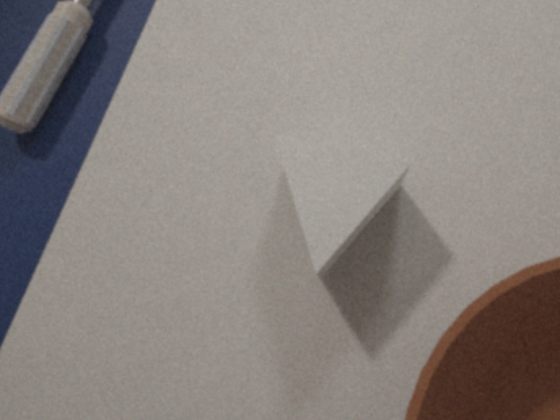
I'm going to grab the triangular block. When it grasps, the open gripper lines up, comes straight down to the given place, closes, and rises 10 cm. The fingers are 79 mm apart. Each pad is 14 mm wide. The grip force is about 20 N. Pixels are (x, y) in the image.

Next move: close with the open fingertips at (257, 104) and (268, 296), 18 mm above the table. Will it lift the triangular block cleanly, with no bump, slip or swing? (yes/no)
no
